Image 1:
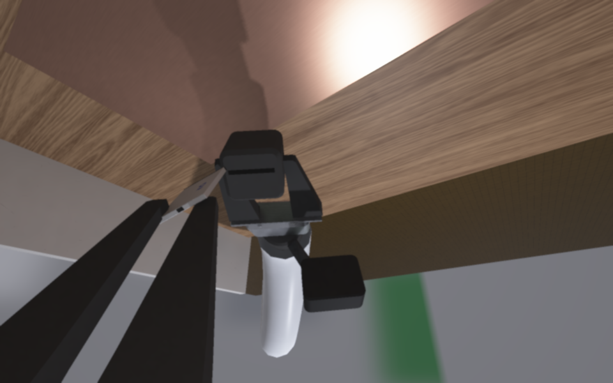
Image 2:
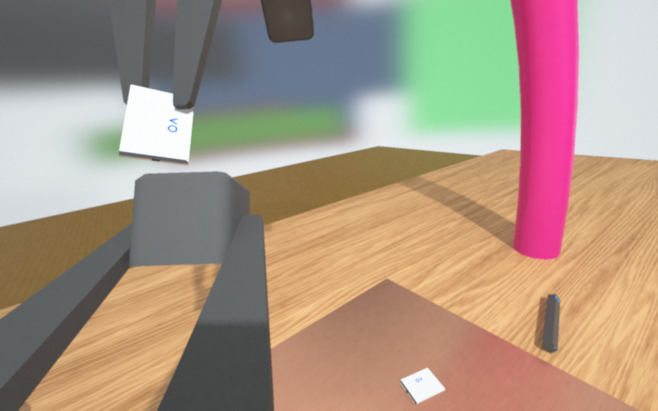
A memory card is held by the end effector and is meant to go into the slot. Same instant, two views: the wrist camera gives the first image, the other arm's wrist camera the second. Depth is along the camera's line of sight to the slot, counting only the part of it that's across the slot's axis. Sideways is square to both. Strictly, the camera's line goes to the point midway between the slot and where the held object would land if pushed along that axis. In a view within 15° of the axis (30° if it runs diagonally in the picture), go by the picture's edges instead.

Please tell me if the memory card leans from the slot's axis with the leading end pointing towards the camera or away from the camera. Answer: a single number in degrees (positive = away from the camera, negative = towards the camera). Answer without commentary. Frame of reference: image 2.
-8

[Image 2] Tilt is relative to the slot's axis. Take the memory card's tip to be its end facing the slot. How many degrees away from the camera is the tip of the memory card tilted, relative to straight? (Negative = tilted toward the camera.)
-8°

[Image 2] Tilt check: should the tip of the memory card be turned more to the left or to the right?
right

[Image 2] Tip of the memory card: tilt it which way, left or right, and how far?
3° to the right

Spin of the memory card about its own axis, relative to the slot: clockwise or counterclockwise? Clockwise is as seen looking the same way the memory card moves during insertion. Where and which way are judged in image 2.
counterclockwise

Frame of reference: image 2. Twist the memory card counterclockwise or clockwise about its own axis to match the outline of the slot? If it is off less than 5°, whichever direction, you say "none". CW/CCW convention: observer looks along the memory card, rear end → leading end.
clockwise

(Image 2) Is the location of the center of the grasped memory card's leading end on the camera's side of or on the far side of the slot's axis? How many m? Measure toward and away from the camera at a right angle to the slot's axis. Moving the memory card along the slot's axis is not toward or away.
far side, 0.0118 m

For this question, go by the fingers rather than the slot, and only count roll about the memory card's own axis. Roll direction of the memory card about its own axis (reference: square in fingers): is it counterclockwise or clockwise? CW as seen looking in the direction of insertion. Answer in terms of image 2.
counterclockwise

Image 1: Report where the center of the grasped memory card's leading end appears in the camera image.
x=205, y=179

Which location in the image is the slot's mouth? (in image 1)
x=251, y=171

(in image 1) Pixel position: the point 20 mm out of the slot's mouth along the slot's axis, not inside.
x=246, y=191

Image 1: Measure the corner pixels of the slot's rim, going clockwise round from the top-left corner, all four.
x=227, y=170, x=274, y=167, x=274, y=172, x=228, y=175

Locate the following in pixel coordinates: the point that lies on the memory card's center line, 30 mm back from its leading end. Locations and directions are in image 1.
x=181, y=207

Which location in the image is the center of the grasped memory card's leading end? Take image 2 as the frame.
x=155, y=160

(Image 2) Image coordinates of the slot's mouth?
x=202, y=183

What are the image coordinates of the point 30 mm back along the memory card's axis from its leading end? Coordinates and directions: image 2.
x=163, y=97

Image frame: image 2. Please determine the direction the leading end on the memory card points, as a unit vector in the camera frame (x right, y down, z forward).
[0.05, 0.95, -0.29]

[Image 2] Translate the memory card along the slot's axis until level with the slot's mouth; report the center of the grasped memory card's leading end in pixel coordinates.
x=153, y=186

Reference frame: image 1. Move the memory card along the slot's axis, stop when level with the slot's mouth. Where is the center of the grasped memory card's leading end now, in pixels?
x=211, y=169
